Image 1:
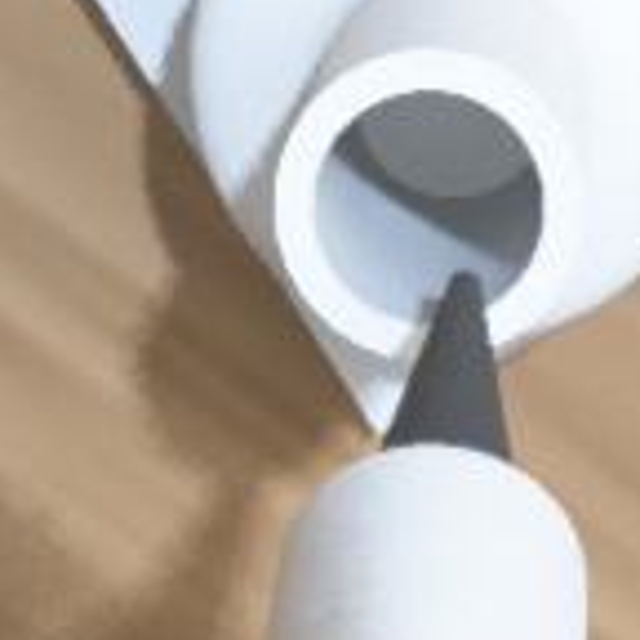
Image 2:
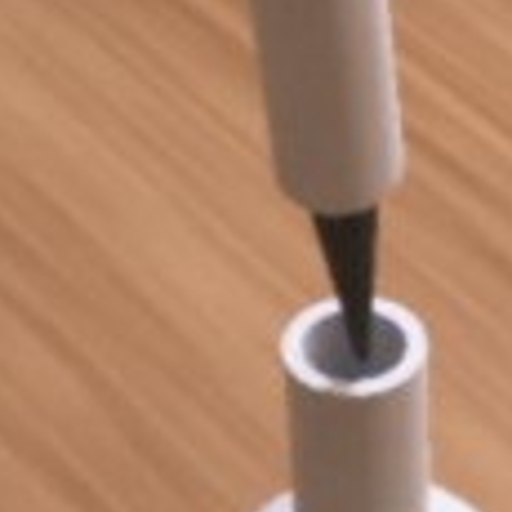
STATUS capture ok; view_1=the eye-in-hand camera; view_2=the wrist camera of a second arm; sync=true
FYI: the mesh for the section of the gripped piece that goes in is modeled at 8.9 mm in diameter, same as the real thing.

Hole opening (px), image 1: (428,209)
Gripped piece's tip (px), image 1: (464,285)
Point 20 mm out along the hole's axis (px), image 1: (406,302)
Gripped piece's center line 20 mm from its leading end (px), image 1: (446,456)
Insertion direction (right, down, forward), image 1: [0.09, -0.42, 0.90]
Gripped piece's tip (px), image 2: (362,355)
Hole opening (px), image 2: (354,344)
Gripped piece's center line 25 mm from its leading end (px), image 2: (344,212)
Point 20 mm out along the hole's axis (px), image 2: (348,211)
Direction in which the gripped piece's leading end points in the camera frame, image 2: [0.08, 0.71, 0.70]
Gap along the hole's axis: 2.0 mm
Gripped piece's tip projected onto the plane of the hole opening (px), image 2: (363,368)
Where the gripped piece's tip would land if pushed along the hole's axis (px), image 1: (466,276)
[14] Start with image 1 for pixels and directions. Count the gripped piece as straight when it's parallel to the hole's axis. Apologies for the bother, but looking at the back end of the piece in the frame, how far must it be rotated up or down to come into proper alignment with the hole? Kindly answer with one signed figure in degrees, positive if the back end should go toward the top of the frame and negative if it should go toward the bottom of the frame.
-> +10°
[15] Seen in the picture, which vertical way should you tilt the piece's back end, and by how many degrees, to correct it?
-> Up, 10°
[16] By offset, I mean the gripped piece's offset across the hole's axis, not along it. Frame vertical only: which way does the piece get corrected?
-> Toward the top
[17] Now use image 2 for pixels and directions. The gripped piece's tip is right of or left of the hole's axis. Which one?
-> Right
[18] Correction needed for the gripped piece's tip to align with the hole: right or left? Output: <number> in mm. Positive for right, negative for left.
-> -0.9
